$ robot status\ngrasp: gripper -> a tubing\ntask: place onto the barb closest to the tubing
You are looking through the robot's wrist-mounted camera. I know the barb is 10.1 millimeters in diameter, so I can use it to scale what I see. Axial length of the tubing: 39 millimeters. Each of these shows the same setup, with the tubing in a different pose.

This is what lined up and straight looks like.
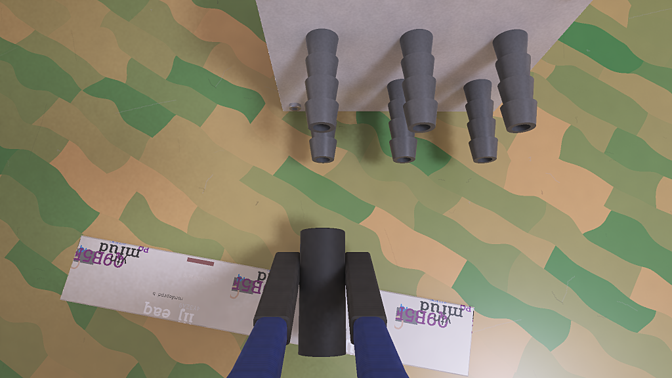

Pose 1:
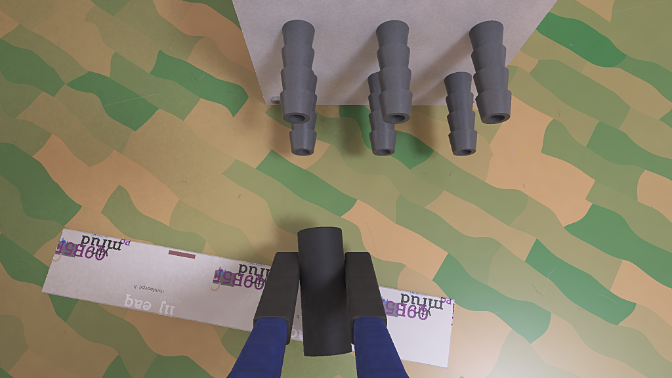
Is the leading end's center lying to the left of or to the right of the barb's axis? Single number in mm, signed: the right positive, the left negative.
6
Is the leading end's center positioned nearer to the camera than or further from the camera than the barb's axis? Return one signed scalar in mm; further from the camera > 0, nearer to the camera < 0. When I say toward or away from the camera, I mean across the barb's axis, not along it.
0
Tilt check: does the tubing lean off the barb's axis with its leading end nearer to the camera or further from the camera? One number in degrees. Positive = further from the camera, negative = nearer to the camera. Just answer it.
1.4
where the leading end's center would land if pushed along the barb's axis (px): [320, 152]

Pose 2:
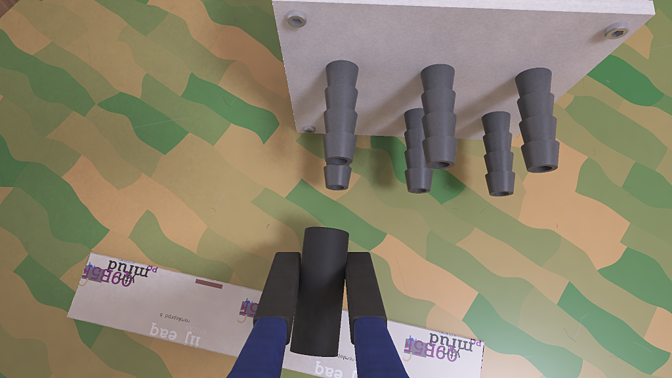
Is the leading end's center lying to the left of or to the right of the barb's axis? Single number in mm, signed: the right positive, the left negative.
-3
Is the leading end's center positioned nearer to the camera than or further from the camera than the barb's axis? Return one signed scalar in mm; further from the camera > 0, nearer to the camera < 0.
-1
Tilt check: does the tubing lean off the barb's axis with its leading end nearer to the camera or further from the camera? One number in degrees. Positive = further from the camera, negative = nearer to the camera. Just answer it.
0.4
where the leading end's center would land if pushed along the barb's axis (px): [328, 186]
